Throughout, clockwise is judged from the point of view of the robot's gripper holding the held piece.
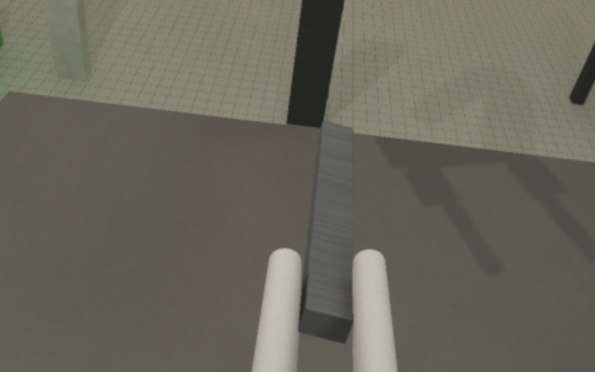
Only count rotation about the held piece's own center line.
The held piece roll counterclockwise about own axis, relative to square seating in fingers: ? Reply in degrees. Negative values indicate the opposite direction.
-16
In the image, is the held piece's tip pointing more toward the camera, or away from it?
away
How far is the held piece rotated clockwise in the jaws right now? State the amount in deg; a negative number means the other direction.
16
